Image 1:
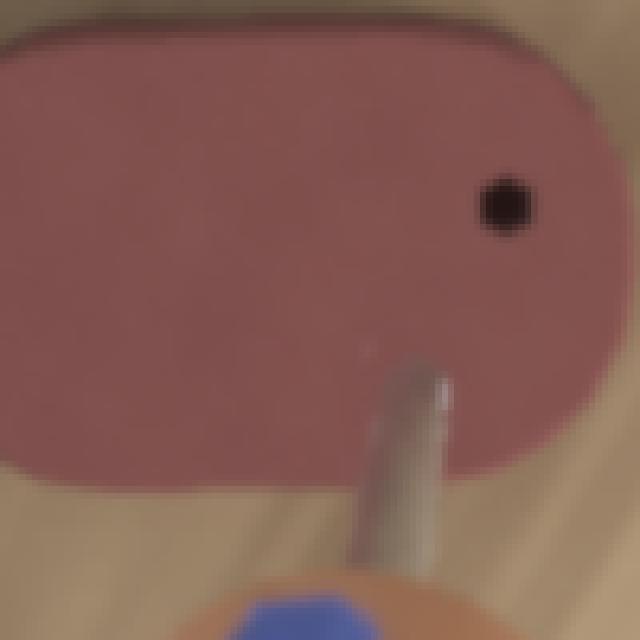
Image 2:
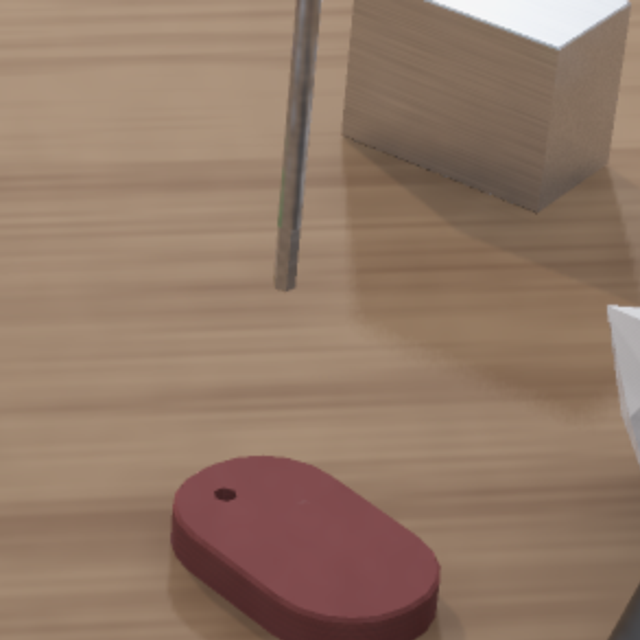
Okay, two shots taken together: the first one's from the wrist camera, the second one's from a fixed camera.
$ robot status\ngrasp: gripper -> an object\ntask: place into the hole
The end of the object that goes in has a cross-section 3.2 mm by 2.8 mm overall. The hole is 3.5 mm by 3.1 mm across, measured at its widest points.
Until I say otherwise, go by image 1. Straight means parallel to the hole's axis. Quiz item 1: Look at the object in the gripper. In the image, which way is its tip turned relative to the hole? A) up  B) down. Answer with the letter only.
B
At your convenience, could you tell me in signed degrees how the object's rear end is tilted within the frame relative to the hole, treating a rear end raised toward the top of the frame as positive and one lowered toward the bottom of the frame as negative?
+2°
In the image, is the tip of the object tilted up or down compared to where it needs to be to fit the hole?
down
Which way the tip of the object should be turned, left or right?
It should be turned to the left.
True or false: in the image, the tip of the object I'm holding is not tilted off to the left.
True
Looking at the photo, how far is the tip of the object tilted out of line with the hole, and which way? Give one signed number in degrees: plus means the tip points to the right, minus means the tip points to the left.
3°
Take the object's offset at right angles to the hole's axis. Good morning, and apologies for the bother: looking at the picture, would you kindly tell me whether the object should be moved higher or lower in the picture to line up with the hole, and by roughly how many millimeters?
Higher, by 2.6 mm
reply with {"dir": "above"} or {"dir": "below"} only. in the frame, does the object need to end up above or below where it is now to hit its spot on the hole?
{"dir": "above"}
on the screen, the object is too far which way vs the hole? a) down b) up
a
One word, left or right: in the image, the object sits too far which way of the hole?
left
